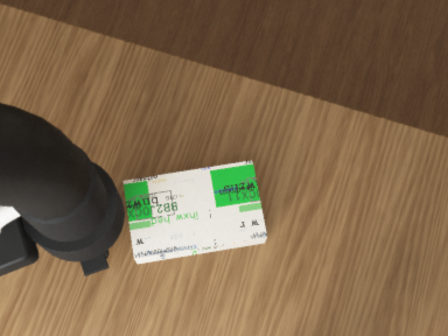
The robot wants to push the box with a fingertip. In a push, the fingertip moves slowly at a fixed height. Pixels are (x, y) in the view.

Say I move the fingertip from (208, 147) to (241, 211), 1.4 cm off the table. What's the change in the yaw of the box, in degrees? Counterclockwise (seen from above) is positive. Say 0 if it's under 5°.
-36
